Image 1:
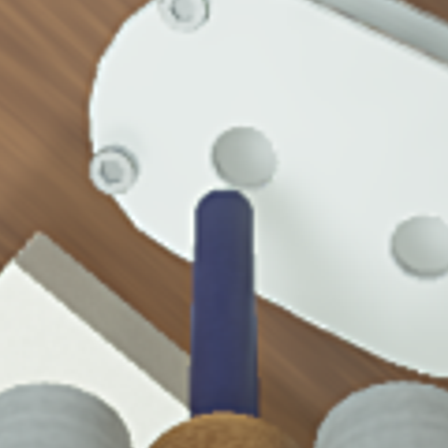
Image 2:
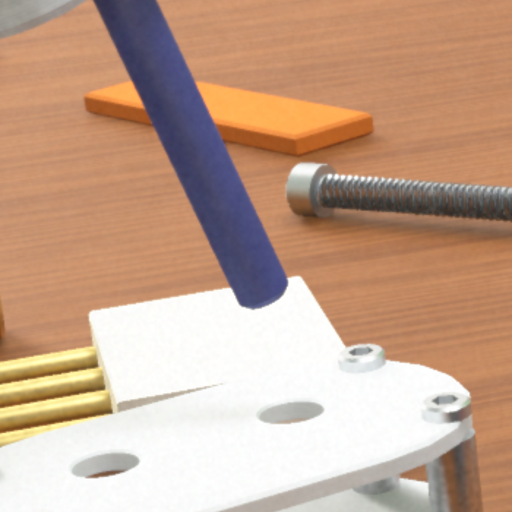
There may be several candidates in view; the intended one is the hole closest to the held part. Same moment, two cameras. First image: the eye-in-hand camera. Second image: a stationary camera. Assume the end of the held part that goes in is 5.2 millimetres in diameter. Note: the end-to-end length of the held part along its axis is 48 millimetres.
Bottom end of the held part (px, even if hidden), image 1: (223, 208)
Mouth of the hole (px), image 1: (243, 158)
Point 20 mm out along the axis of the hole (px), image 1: (194, 235)
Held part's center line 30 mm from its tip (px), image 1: (223, 438)
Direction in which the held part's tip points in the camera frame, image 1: [0.00, -0.41, 0.91]
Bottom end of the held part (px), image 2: (267, 299)
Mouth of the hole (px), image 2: (291, 410)
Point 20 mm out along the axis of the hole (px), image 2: (266, 212)
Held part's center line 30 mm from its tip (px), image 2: (132, 16)
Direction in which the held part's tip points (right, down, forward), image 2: [0.38, 0.88, 0.28]
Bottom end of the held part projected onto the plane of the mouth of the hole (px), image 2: (281, 411)
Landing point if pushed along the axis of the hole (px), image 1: (249, 166)
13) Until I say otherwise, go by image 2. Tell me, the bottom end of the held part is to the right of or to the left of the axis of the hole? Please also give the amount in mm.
Left, 1 mm
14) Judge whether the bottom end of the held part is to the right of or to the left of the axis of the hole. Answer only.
Left
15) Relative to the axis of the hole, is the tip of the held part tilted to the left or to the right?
Right
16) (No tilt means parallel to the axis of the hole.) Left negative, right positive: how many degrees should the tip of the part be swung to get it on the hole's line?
-17°
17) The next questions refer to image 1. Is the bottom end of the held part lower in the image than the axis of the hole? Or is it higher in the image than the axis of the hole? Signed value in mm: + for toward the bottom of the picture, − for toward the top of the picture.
1
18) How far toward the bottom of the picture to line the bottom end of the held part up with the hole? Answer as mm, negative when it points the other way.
-1
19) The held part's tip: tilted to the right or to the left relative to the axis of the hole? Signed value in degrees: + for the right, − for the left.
-12
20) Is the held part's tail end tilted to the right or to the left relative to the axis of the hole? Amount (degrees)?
Right, 12°
